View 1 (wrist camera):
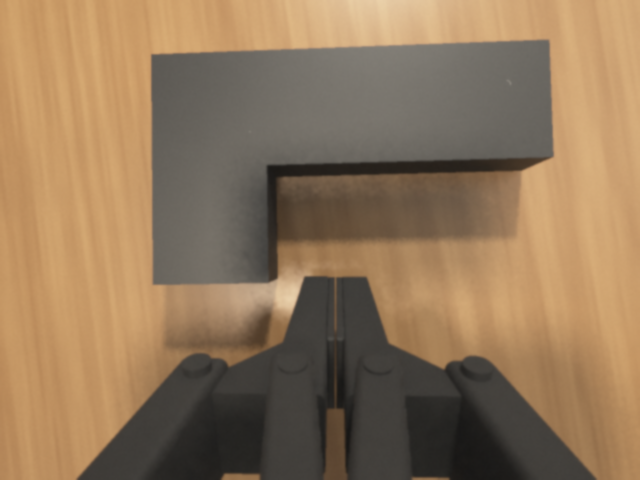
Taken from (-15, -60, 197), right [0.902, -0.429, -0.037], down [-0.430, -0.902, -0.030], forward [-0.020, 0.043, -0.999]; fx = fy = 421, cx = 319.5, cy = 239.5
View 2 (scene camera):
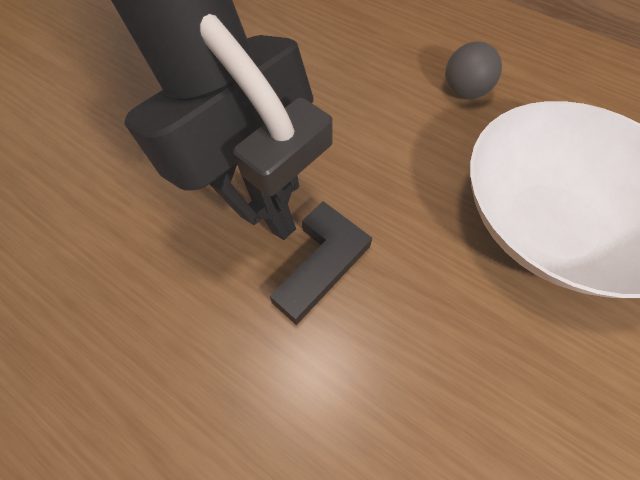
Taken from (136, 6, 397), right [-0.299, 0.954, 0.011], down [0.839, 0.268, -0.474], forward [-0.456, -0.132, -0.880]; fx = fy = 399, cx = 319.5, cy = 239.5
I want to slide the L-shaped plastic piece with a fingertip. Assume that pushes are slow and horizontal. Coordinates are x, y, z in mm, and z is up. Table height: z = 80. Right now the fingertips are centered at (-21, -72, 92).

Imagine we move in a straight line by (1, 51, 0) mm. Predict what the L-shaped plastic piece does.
It slides, and turns clockwise by about 15° (seen from above).

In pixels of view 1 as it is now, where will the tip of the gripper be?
(253, 123)

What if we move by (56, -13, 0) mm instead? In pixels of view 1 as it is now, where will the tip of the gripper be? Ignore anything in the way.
(563, 257)

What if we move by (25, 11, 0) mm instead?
(407, 224)

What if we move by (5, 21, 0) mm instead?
(318, 220)

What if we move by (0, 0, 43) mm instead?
(335, 342)
